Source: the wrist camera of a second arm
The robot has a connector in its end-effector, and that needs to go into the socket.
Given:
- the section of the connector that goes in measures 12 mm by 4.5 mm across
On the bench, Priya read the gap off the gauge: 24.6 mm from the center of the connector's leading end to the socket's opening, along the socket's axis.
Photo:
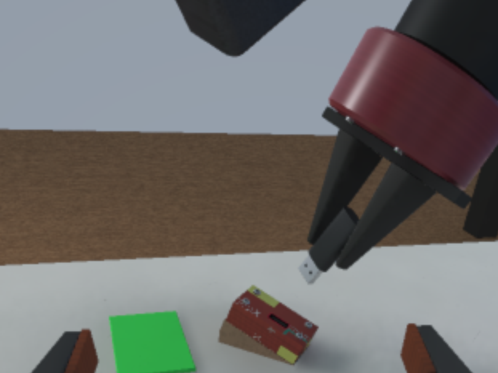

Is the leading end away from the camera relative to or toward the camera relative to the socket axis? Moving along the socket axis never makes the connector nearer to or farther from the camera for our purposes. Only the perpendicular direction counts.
away
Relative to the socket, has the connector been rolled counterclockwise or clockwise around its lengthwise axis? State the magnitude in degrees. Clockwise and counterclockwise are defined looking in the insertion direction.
Hard to tell from this view: probably between 32° clockwise and 0°. A closer look or another angle would help.
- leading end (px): (305, 276)
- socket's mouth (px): (278, 320)
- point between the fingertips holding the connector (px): (325, 255)
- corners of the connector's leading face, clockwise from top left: (297, 268), (302, 268), (312, 284), (307, 284)
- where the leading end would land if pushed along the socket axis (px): (288, 308)
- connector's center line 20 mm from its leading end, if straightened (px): (320, 247)
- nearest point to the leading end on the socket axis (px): (295, 287)
